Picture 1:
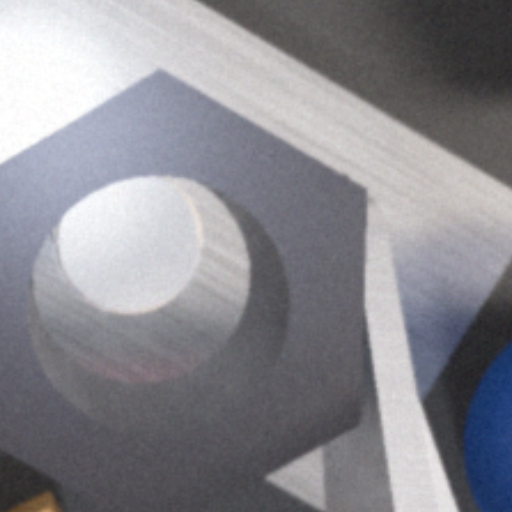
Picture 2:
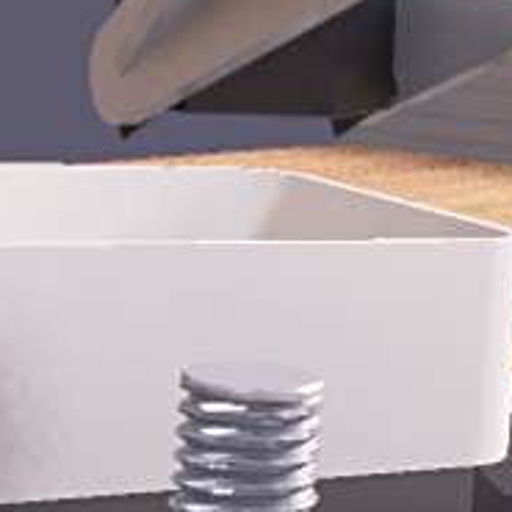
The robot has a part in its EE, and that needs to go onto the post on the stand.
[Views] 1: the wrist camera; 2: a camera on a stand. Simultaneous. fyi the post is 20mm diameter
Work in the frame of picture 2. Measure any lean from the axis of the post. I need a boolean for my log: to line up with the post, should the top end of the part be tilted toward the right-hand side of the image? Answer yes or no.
yes
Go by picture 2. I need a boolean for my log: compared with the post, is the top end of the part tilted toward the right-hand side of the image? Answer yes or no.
no
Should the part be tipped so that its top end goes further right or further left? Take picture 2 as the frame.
right
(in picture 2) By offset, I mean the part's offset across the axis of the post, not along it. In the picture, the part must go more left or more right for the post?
More right
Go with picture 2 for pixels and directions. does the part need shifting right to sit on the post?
yes
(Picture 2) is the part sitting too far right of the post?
no
